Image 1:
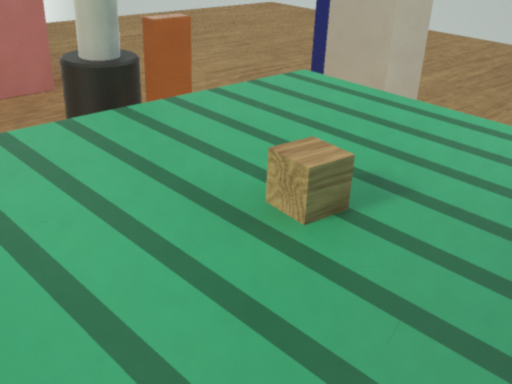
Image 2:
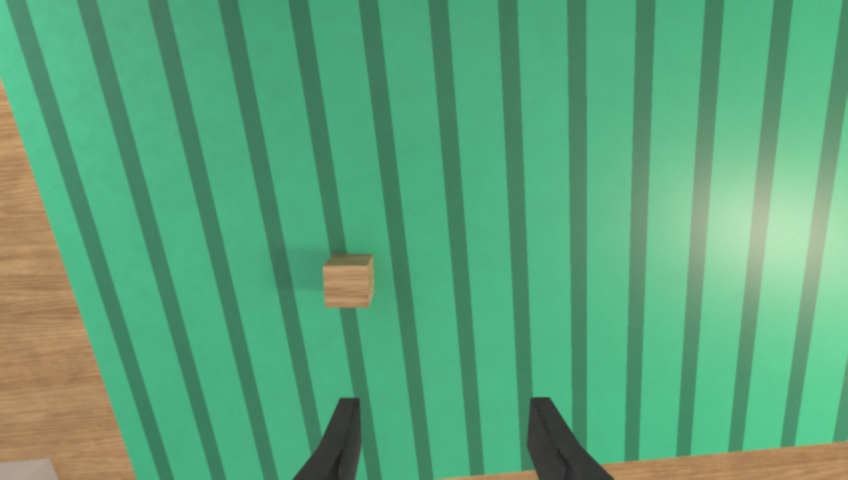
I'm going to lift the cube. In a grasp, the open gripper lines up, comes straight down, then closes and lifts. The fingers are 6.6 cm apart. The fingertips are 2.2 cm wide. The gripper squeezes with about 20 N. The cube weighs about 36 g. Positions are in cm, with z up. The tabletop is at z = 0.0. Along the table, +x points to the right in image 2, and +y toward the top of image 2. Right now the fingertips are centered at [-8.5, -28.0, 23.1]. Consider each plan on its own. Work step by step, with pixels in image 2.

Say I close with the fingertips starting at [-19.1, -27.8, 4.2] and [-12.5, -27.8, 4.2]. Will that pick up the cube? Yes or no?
Open fingertips: [310, 269] and [385, 269]
Their height above the table: 4.2 cm
Way in: clear.
Between the pads: nothing. They close 0.3 cm short of it.
Answer: No

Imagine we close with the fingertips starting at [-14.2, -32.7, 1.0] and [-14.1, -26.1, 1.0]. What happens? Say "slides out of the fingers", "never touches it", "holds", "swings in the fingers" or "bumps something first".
Open fingertips: [372, 307] and [371, 241]
Their height above the table: 1.0 cm
Way in: clear.
The fingers overlap it by 2.9 cm from their tips.
Width at the pads: 3.8 cm
Once gripped, the pads press on it head-on.
Weight: about 36 g
Center of mass: [350, 279], 1.7 cm horizontally from the middle of where it's gripped
The pads can hold that.
Answer: holds

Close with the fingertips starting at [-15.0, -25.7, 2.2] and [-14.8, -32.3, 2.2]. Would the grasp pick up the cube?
Open fingertips: [359, 240] and [364, 308]
Their height above the table: 2.2 cm
Way in: clear.
The fingers overlap it by 1.7 cm from their tips.
Width at the pads: 3.9 cm
Once gripped, the pads press on it head-on.
Weight: about 36 g
Center of mass: [350, 279], 1.3 cm horizontally from the middle of where it's gripped
The pads can hold that.
Answer: Yes.

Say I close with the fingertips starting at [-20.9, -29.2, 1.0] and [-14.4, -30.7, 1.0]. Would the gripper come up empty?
Open fingertips: [301, 273] and [369, 288]
Their height above the table: 1.0 cm
Way in: a finger hits the cube at [368, 288].
Answer: Yes
